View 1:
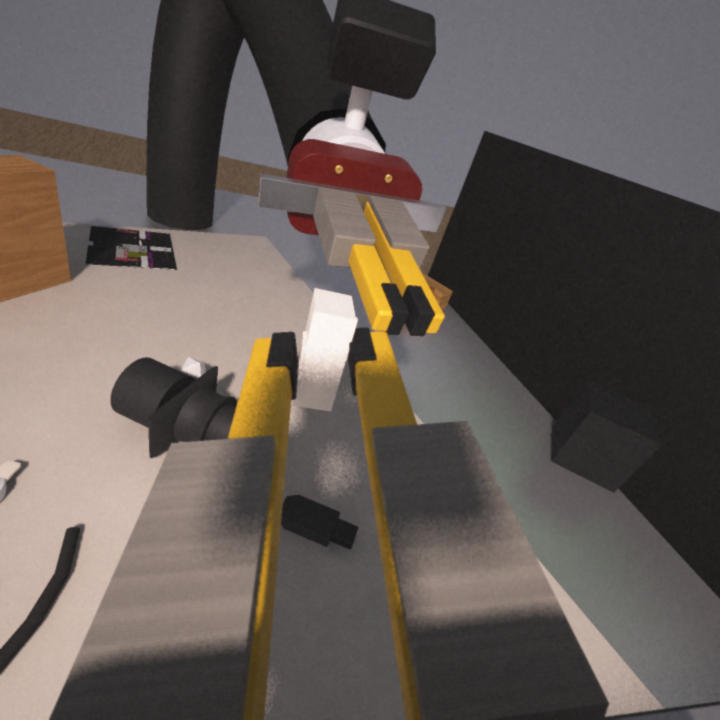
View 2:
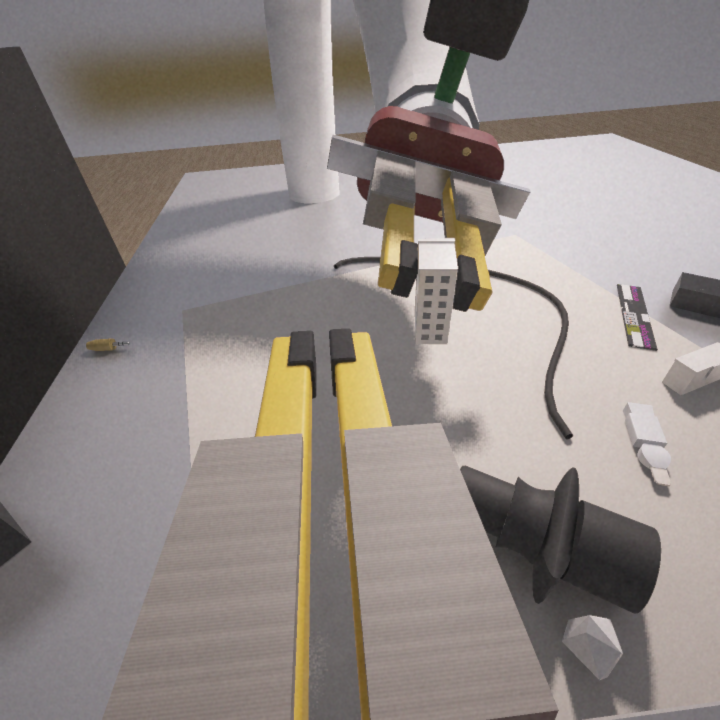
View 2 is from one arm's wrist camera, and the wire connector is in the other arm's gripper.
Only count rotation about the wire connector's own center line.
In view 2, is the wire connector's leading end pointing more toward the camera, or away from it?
Toward
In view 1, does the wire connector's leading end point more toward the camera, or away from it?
Away
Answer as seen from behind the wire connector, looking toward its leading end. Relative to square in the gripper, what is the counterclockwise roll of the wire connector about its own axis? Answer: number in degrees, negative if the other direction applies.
-16
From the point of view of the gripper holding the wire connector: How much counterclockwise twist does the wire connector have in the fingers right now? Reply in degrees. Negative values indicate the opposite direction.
-16
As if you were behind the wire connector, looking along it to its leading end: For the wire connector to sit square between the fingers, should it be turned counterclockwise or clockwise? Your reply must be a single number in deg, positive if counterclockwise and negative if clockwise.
16
